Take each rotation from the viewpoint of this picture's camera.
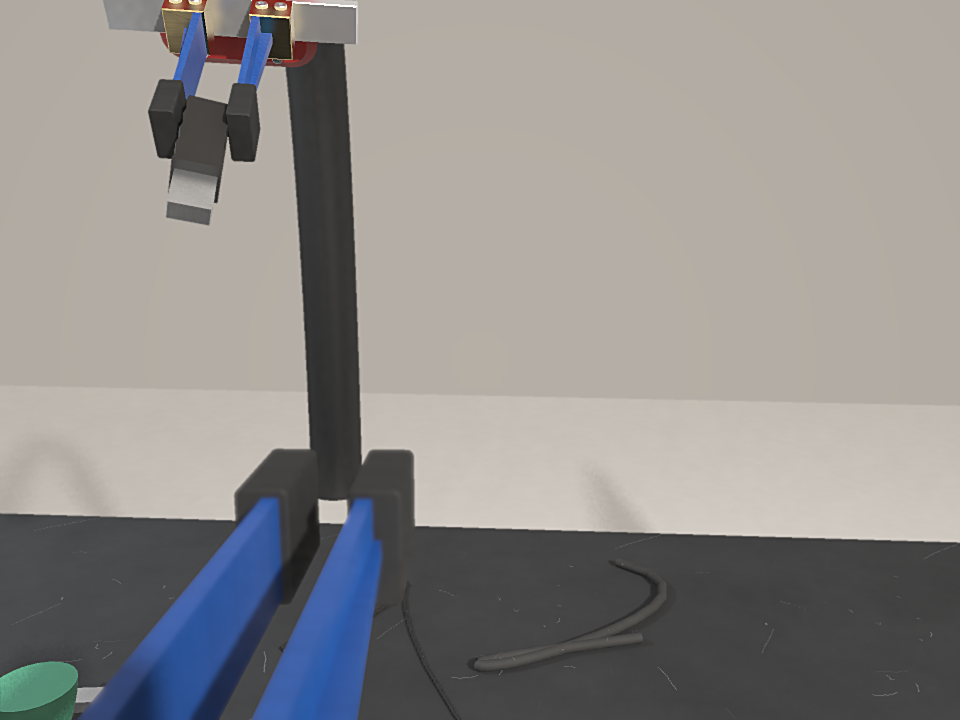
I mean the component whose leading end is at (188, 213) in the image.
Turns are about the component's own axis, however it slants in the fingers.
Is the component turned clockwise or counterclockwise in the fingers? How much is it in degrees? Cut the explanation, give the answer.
13° clockwise
